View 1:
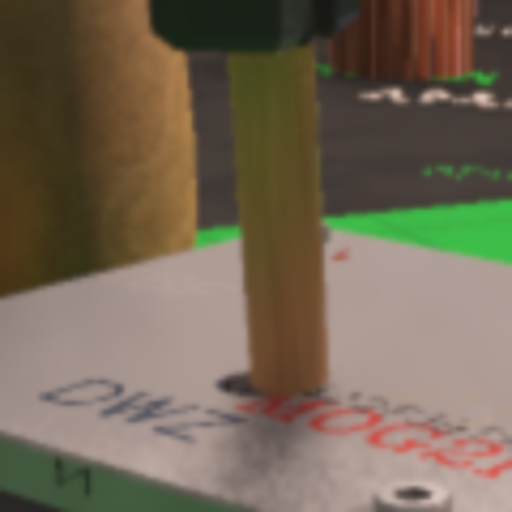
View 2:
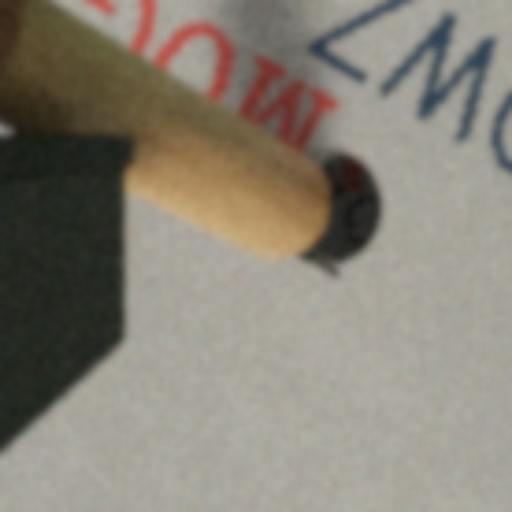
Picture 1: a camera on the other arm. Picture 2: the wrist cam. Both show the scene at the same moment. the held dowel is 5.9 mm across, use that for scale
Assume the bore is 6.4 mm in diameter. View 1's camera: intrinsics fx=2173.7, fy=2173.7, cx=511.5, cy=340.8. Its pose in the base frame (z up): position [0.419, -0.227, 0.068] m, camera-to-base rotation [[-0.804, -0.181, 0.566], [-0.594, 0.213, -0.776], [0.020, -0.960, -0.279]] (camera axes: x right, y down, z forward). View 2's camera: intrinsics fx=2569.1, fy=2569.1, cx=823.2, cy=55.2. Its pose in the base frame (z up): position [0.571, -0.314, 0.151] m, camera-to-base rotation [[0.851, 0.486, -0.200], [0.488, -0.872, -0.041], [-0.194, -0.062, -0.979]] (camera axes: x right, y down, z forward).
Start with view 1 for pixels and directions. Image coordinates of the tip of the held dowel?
[289, 376]
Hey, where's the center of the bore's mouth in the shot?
[258, 384]
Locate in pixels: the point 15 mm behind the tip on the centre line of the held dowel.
[279, 191]
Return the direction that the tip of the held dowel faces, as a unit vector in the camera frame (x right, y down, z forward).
[0.00, 0.88, 0.48]
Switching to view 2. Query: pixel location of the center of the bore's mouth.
[326, 207]
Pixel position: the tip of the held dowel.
[279, 205]
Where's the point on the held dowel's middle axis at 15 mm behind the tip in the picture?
[157, 136]
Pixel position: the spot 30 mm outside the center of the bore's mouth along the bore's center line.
[56, 203]
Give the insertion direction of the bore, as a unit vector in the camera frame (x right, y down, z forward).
[0.19, 0.06, 0.98]
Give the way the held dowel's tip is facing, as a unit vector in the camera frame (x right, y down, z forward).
[0.19, 0.28, 0.94]
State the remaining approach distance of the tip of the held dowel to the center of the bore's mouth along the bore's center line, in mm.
0.8 mm
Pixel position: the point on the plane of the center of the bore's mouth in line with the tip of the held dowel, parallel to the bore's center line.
[285, 205]
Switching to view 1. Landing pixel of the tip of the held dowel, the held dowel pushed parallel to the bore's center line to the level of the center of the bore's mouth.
[289, 386]
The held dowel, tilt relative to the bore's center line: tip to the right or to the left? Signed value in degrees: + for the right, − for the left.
2.5
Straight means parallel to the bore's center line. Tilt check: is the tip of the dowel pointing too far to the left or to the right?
right
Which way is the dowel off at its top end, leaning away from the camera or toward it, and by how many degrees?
Toward the camera, 12.2°
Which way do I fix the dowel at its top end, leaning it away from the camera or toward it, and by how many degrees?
Away from the camera, 12.2°
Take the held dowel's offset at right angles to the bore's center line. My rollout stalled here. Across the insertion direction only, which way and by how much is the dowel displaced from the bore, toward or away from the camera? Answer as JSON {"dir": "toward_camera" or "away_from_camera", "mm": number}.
{"dir": "toward_camera", "mm": 0.6}
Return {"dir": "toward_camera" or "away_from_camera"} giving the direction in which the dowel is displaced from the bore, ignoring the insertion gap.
{"dir": "toward_camera"}
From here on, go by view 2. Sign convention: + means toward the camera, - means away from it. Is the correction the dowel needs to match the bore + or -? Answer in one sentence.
The correction is +.
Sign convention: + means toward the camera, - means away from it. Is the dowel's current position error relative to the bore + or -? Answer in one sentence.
The error is -.
